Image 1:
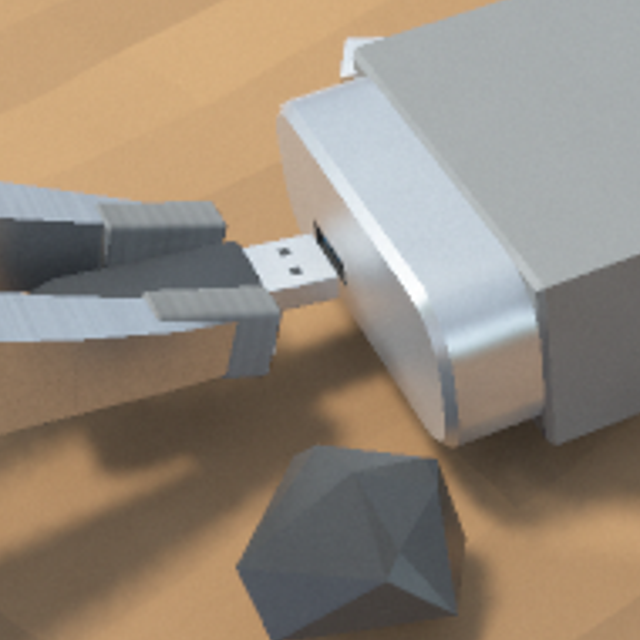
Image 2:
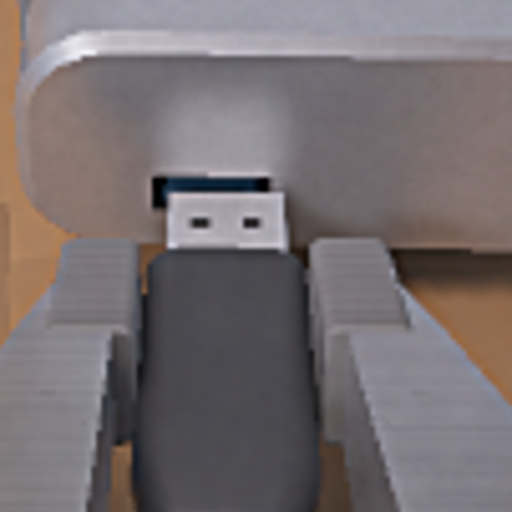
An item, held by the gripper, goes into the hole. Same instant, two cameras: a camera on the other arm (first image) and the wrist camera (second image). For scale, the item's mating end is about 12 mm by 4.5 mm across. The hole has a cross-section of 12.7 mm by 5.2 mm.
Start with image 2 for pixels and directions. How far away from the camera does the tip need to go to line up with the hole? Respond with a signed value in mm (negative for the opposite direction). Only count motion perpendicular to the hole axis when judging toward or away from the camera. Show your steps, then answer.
Image 2: tip at [226, 208], hole at [210, 194]
Image 1: tip at [325, 265], hole at [329, 253]
Let g be the gap along the axis, d the offset away from image 2's camera, and s the offset to the right in image 2
s ≈ 1.6 mm
In image 2 it looks 1.5 mm out along the axis: 0.68 g + 0.74 d - 0.01 s = 1.5
In image 1 it looks 1.2 mm out along the axis: 0.98 g + 0.13 d - 0.17 s = 1.2
Solving: g = 1.4 mm, d = 0.8 mm
Answer: -0.8
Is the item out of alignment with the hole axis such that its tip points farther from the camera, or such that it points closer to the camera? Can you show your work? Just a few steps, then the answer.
If it were straight, the item would be seen about 43° from end-on
It's seen about 35° from end-on
Its rear end leans 43 - 35 = 8° closer to the camera, so its tip points farther from the camera
Answer: farther
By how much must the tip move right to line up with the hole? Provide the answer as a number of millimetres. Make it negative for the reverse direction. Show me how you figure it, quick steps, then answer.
Tip at [226, 208], hole at [210, 194]
Gap along the axis ≈ 1.4 mm
Pushed straight in, it lands at [226, 199]
Its miss has a component of 15.0 px right
Scale that way ≈ 9.4 px/mm
Offset = 15.0 / 9.4 = 1.6 mm
Answer: -1.6
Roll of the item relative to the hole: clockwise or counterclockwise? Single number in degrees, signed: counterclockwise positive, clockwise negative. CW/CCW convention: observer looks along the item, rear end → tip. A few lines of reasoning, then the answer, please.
Across its tip, its midline runs from [169, 207] to [282, 209]
Matched to the hole, that would run from [169, 206] to [282, 210]
So it's rolled about 1° counterclockwise
Answer: 1
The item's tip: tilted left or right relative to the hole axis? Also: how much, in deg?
right, 1°
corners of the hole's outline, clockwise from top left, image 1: [312, 217], [343, 263], [347, 289], [317, 243]
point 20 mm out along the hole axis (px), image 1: [207, 295]
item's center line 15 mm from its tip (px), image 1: [232, 286]
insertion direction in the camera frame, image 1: [0.91, -0.34, 0.26]
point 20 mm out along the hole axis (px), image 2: [211, 334]
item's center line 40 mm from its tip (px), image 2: [225, 486]
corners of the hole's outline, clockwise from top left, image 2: [151, 175], [271, 177], [269, 213], [151, 211]
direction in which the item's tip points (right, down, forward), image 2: [0.02, -0.60, 0.80]
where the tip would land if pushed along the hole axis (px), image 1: [334, 262]
